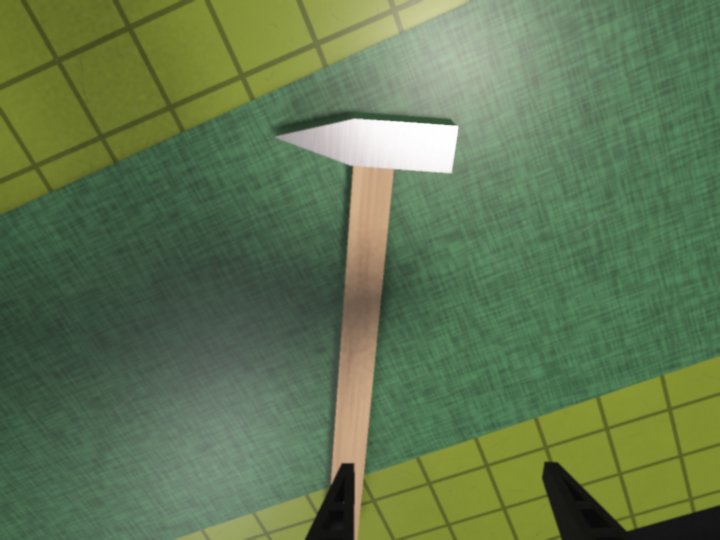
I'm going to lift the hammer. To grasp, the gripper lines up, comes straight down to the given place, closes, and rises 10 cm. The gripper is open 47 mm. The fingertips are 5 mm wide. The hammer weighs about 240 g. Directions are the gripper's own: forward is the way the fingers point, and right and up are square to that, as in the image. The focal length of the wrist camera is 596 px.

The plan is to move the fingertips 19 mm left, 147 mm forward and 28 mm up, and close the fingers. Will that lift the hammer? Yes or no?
No

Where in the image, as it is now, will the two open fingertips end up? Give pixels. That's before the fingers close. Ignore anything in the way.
(314, 194) and (417, 194)

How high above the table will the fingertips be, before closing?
18 mm
